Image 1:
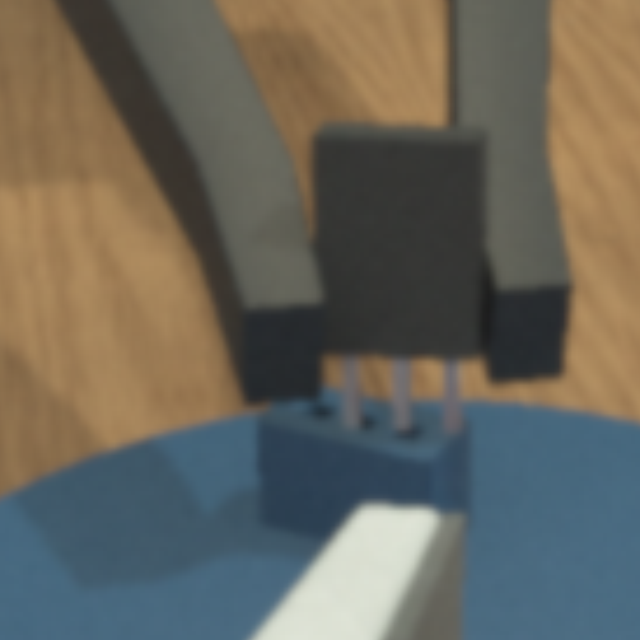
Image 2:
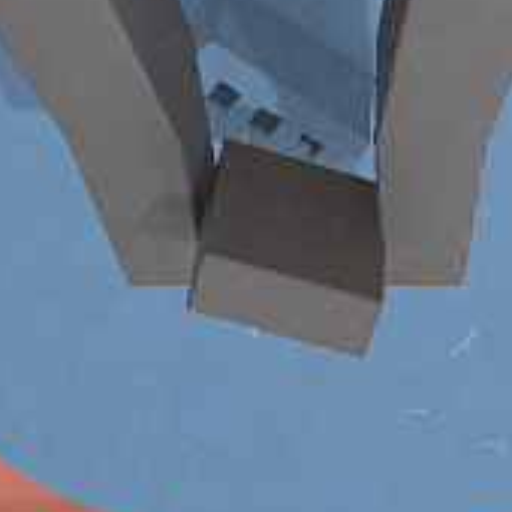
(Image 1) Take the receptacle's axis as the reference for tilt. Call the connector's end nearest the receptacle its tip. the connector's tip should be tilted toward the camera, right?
no
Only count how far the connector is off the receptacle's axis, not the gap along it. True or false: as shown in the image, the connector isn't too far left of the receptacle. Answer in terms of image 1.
True
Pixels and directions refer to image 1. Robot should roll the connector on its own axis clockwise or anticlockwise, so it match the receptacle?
clockwise
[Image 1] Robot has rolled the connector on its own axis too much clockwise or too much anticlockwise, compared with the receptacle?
anticlockwise
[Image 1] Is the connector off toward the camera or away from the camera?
toward the camera
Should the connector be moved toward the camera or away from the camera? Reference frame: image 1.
away from the camera
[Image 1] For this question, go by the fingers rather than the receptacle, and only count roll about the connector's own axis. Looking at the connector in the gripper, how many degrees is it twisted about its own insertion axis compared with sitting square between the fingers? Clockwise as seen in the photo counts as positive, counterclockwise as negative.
19°
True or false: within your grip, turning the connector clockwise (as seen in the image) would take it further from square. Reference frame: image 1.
True
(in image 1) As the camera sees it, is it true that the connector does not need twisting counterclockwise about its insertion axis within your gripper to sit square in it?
No
